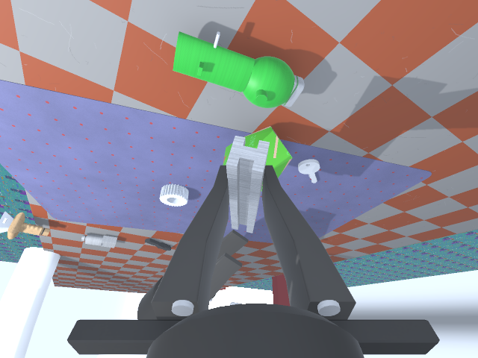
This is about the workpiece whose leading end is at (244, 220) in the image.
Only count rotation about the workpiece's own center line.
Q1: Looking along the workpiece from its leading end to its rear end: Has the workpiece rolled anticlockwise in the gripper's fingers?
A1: yes
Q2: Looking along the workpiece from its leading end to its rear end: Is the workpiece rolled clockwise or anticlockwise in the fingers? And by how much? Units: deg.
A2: anticlockwise, 14°
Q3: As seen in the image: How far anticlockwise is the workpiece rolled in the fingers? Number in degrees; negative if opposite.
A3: -14
